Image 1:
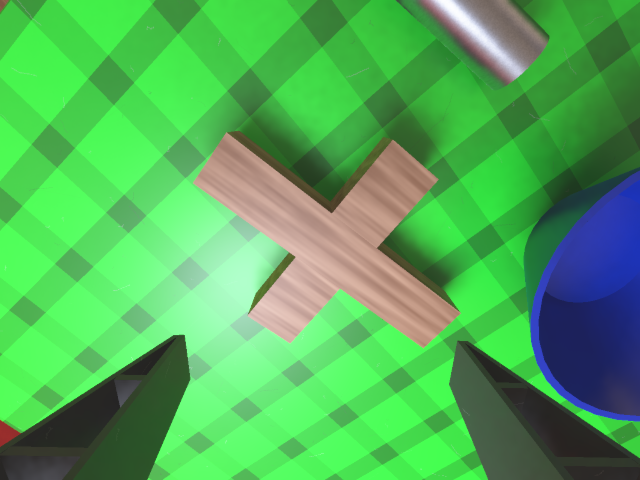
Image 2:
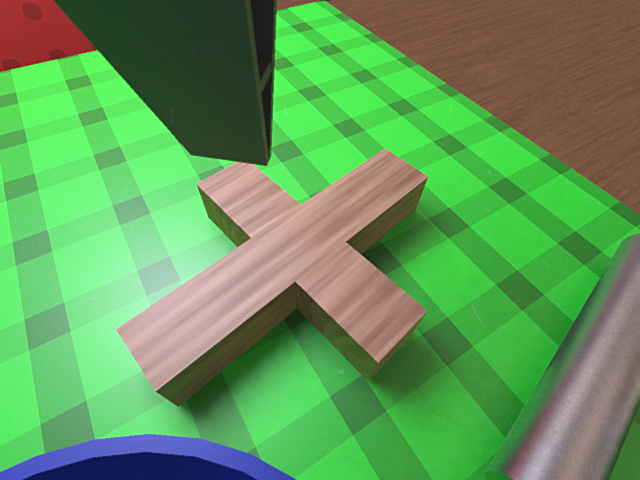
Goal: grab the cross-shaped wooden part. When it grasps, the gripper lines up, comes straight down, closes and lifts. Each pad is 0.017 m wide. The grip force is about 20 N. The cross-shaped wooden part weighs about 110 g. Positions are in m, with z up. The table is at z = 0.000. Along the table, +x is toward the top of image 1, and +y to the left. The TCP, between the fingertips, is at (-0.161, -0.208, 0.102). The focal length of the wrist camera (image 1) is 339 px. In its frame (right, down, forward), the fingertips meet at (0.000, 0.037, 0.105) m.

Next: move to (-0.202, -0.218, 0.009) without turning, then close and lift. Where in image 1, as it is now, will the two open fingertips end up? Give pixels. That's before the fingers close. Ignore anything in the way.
(269, 313) and (404, 316)

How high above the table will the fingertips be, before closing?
0.009 m

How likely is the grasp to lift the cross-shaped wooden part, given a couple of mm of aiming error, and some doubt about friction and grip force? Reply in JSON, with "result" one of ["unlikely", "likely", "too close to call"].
{"result": "unlikely"}
